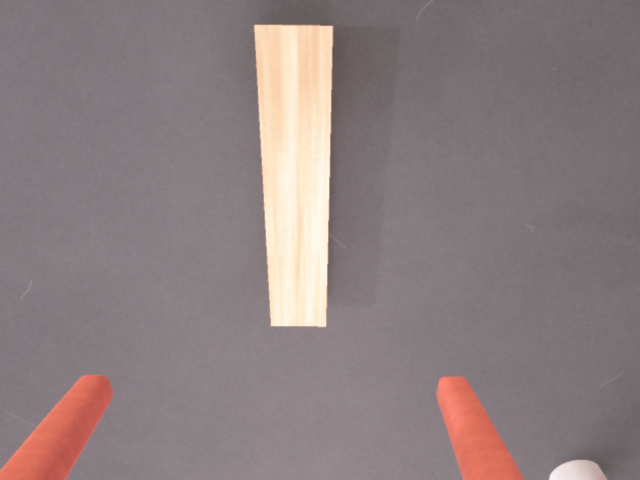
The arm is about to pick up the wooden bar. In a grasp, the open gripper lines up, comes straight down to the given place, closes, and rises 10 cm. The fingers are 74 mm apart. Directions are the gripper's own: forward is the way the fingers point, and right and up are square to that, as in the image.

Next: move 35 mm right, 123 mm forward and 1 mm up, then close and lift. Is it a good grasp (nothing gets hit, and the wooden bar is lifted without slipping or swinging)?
No

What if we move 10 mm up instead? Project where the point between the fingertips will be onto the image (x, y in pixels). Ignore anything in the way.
(272, 354)

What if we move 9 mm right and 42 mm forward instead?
(314, 283)
